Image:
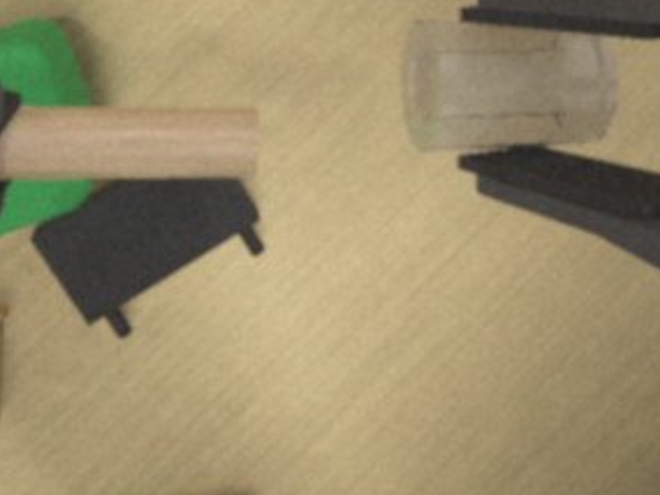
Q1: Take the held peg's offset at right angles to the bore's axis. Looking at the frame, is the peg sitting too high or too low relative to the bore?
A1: Too low
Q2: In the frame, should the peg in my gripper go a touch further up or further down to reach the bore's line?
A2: up
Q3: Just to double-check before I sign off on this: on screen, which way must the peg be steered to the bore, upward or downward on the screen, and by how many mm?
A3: Upward, 7 mm
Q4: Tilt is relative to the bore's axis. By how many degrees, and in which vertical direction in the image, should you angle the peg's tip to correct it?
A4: 2° up
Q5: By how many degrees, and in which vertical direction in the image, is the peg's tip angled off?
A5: 2° down
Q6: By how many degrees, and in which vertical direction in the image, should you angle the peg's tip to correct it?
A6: 2° up
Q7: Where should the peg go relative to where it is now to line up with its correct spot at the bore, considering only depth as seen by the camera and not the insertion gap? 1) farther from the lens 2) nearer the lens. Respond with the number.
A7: 2
